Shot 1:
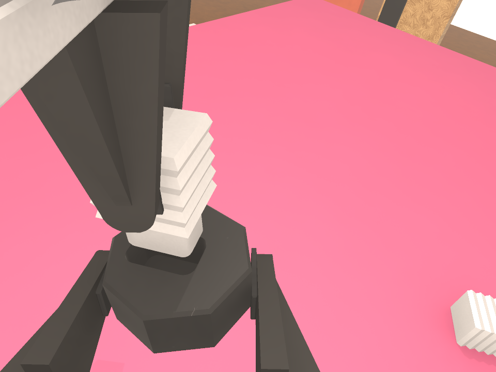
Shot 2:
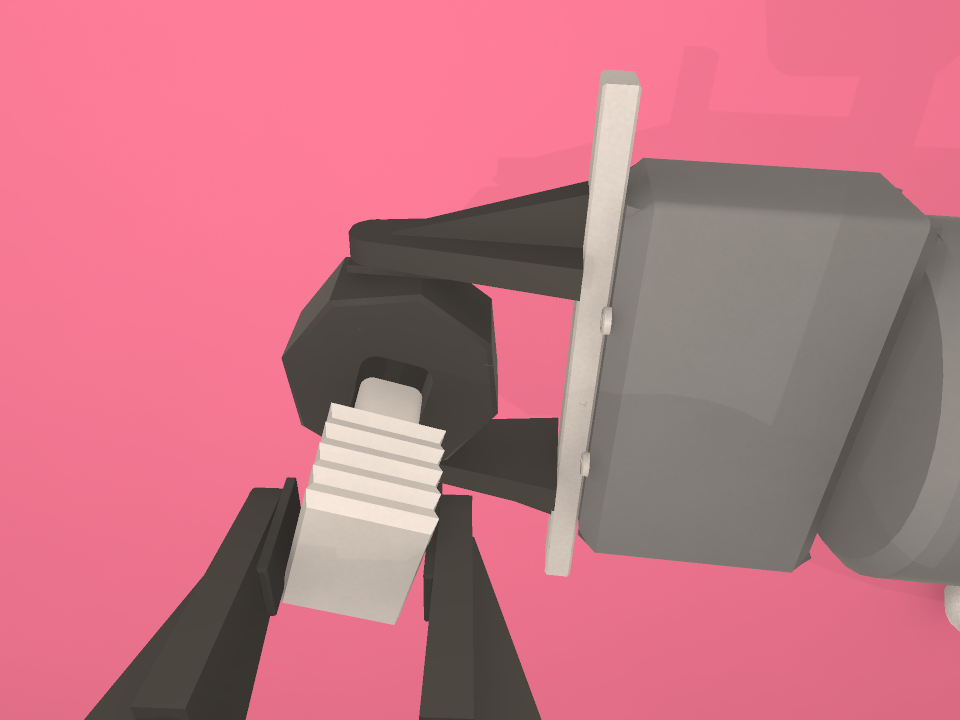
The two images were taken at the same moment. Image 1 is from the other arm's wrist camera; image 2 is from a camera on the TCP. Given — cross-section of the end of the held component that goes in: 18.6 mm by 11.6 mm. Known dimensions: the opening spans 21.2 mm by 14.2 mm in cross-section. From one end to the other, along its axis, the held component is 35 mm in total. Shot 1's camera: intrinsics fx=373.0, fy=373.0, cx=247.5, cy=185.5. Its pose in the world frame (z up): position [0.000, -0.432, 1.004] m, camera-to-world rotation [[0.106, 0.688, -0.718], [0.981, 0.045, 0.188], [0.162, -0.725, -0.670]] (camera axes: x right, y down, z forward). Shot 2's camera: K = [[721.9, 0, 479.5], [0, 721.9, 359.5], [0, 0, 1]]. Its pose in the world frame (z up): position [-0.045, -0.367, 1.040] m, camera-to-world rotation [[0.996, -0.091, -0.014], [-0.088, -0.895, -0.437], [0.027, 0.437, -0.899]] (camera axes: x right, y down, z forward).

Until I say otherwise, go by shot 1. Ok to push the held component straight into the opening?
Yes. It's lined up and straight, so slide it straight in.
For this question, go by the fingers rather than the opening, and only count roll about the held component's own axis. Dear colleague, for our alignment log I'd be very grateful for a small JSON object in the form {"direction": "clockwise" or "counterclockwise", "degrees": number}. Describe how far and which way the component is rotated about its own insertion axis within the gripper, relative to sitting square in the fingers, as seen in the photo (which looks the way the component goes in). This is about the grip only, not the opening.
{"direction": "clockwise", "degrees": 15.5}
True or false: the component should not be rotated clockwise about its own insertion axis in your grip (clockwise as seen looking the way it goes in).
True
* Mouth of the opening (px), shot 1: (166, 249)
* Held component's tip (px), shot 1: (166, 236)
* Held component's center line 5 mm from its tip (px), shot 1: (163, 224)
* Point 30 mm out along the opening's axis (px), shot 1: (148, 165)
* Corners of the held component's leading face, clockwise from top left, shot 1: (147, 216), (203, 229), (188, 258), (127, 244)
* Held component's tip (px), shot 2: (383, 418)
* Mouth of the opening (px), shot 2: (387, 404)
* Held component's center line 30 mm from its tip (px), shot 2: (359, 541)
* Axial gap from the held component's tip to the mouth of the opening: 5.1 mm
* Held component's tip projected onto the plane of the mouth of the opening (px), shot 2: (386, 401)
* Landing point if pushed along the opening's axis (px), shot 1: (168, 248)
